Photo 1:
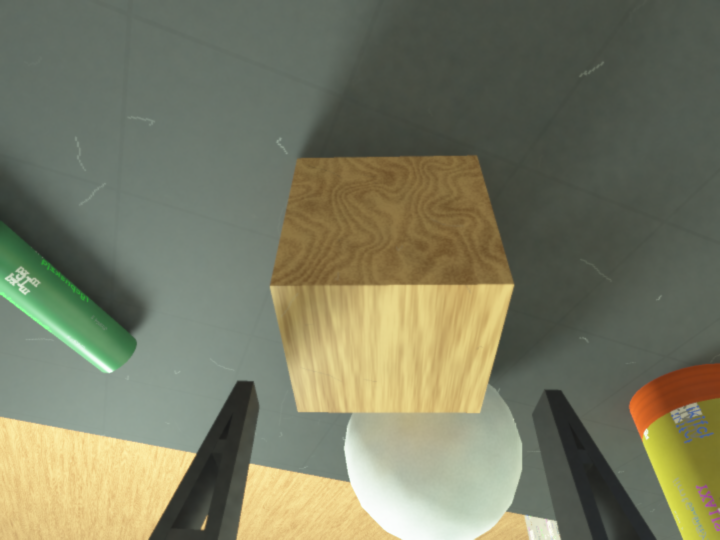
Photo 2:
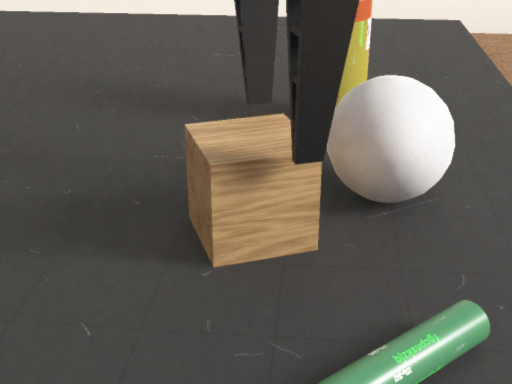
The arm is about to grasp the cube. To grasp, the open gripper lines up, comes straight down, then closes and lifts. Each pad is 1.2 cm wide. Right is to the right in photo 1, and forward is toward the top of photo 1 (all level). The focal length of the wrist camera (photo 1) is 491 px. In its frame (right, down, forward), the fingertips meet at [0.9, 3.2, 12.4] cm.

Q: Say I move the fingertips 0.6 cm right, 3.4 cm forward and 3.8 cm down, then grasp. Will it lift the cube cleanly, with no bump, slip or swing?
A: Yes.
